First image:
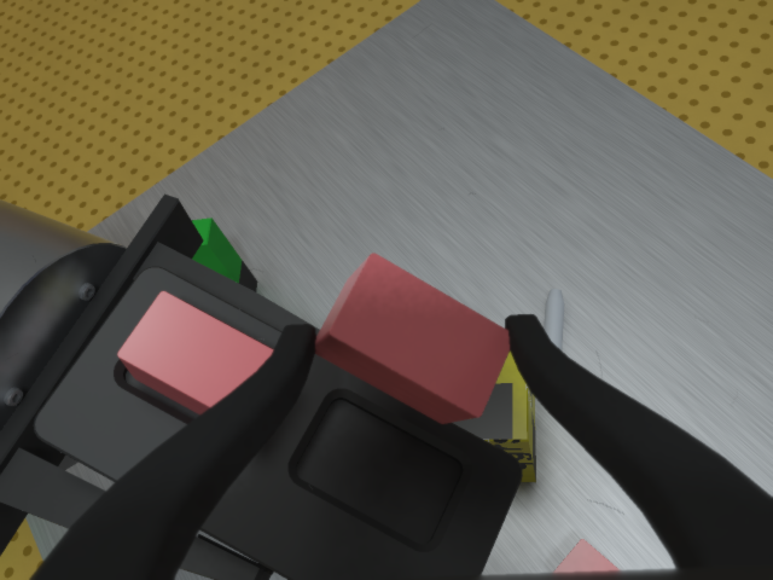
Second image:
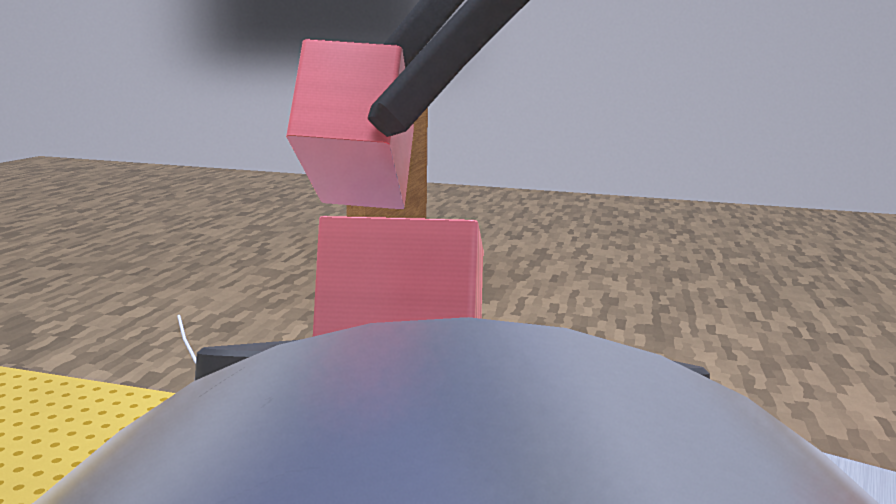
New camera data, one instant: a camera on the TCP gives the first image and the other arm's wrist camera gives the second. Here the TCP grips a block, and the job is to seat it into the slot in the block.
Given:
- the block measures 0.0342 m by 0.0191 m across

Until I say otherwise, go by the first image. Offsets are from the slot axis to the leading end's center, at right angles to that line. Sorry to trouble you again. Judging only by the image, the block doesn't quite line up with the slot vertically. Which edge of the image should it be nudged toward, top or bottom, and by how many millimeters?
Bottom, 20.8 mm

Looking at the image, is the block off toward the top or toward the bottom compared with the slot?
It's off toward the top of the image.

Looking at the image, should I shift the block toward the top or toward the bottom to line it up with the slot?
Shift it toward the bottom of the image.

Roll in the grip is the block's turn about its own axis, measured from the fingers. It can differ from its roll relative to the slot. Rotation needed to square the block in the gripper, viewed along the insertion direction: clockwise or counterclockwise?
Counterclockwise

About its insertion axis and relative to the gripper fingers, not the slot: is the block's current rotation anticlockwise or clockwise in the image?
clockwise

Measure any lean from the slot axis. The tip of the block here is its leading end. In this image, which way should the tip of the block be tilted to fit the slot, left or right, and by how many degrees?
Right, 9 degrees

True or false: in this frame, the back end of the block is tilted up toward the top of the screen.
False

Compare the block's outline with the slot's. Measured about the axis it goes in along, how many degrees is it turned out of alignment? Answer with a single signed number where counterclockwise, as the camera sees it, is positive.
+2 degrees

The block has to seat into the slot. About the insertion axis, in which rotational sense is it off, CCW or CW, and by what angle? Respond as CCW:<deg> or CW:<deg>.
CCW:2

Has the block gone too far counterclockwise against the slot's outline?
Yes
